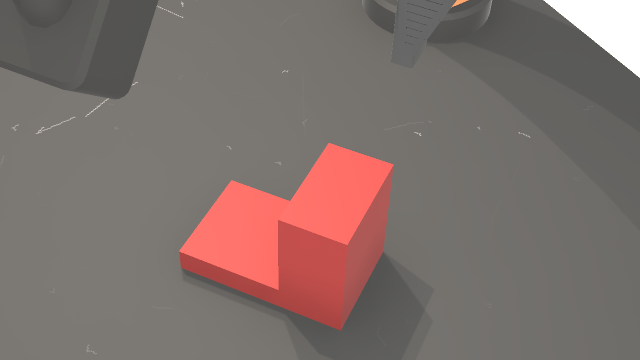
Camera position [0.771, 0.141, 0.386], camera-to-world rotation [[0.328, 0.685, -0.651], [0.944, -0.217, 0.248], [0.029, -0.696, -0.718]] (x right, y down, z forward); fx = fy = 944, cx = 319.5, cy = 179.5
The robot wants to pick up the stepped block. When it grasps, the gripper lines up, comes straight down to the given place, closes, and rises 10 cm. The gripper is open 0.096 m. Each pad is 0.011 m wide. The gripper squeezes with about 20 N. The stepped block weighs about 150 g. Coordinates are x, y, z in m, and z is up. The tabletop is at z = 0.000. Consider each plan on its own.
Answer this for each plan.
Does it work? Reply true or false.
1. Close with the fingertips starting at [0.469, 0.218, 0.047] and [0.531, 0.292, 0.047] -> true
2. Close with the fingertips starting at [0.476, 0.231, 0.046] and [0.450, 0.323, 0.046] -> false
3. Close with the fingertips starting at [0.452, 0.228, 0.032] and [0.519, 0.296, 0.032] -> true
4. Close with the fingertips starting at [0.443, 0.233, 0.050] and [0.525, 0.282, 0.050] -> true
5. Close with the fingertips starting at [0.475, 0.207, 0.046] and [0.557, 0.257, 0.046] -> false
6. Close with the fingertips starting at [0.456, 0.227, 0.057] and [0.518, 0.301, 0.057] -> true
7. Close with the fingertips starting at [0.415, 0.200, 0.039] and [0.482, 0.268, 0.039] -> false
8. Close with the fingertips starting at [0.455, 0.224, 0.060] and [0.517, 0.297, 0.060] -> true
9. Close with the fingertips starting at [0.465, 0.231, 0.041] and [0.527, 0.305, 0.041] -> true
